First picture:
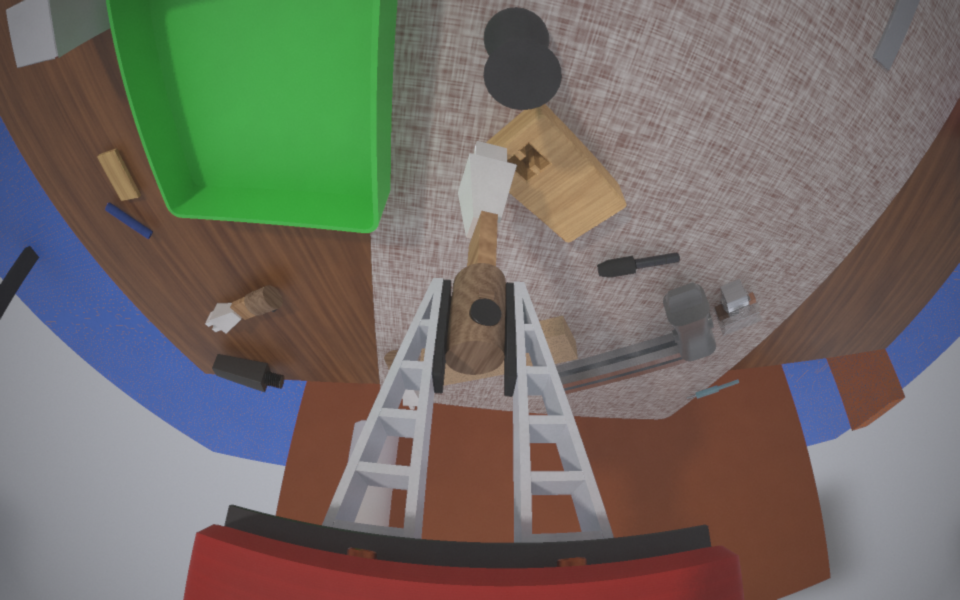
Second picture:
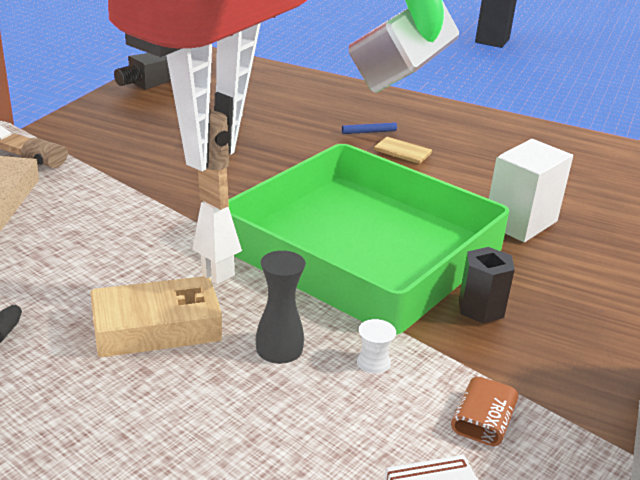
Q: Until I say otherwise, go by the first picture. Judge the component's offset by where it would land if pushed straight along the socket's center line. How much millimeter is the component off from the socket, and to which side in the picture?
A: 17.4 mm to the left
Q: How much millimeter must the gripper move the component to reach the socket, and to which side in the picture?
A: 17.4 mm to the right
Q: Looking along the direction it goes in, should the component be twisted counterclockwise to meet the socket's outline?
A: No.
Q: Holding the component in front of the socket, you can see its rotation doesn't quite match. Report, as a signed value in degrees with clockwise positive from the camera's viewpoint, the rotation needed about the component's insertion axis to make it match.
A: +29 degrees
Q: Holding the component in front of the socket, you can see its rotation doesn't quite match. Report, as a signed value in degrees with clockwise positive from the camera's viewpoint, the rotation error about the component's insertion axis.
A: -29 degrees
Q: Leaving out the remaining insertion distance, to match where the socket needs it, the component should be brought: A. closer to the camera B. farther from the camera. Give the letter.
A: B
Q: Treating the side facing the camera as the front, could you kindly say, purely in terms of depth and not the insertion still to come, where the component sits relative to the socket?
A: In front of it
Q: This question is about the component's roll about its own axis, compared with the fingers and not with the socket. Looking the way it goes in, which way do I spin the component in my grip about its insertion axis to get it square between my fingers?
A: Counterclockwise
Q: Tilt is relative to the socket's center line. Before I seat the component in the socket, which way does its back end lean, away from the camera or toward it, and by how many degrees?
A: Away from the camera, by 4 degrees.
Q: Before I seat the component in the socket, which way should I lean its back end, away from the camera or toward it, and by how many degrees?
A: Toward the camera, by 4 degrees.
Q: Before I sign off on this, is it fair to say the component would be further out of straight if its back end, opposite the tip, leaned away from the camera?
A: Yes
